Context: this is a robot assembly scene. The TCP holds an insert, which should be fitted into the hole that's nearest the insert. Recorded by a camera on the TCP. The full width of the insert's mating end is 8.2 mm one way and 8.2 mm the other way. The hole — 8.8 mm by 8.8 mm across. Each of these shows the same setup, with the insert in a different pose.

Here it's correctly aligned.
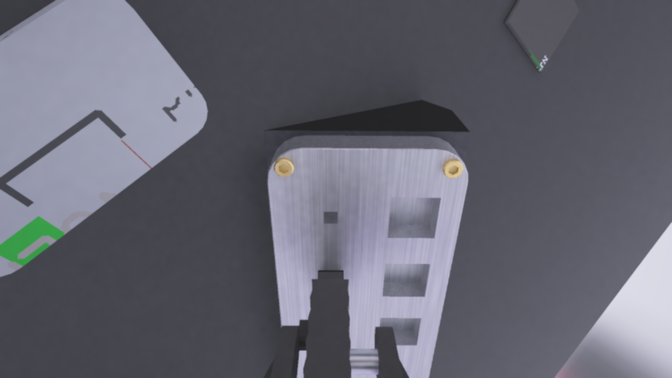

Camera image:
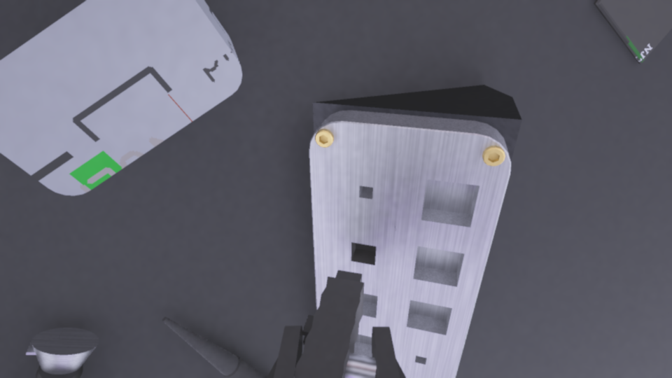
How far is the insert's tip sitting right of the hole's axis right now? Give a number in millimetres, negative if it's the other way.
-1.6
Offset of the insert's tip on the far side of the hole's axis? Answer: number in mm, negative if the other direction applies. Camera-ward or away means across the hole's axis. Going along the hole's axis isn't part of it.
4.4
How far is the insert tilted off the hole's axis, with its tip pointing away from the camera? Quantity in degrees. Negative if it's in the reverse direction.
0
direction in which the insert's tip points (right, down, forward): [0.23, -0.51, 0.83]
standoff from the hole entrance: 9.7 mm

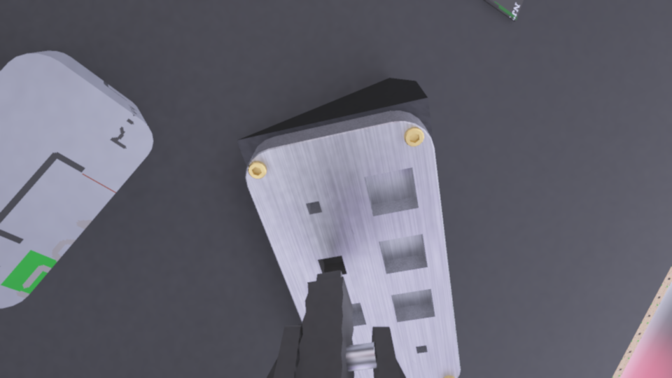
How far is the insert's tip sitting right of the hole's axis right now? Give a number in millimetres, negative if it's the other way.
-0.1
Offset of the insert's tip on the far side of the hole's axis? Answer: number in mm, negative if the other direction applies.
0.0
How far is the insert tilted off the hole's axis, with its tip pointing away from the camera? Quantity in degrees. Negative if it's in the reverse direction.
0
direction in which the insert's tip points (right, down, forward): [0.03, -0.49, 0.87]
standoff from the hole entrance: 6.9 mm

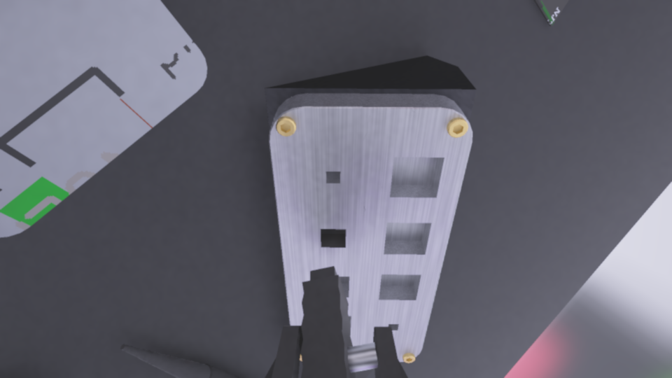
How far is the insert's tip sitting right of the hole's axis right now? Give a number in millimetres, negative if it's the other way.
-2.3
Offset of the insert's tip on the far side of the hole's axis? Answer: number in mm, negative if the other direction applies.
7.7
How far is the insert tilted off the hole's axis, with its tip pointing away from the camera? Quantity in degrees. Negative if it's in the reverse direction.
0
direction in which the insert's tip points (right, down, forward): [-0.06, -0.58, 0.81]
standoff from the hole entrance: 10.2 mm

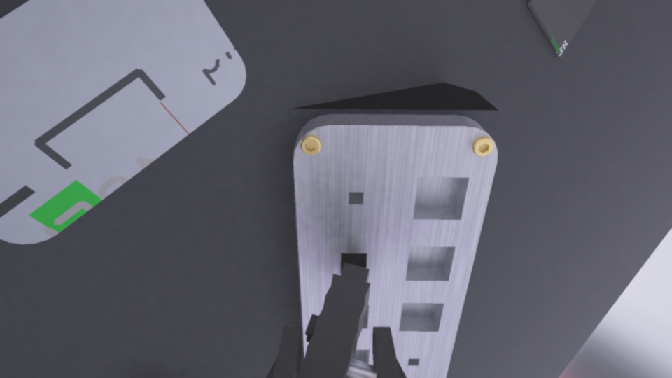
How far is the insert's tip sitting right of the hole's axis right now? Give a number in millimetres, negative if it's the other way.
0.9
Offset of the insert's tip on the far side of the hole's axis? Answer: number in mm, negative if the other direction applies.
1.2
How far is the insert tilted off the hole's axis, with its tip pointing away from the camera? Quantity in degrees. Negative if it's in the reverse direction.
-14
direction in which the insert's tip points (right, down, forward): [0.29, -0.67, 0.69]
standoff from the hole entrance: 3.2 mm

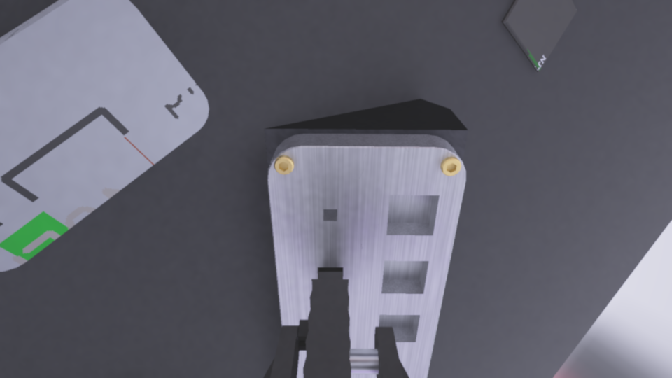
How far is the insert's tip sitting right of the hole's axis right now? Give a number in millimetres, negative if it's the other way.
0.2
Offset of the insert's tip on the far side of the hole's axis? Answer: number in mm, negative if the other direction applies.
0.0
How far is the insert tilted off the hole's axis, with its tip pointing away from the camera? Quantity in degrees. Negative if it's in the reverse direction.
0
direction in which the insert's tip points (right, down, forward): [0.01, -0.49, 0.87]
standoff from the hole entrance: 1.8 mm
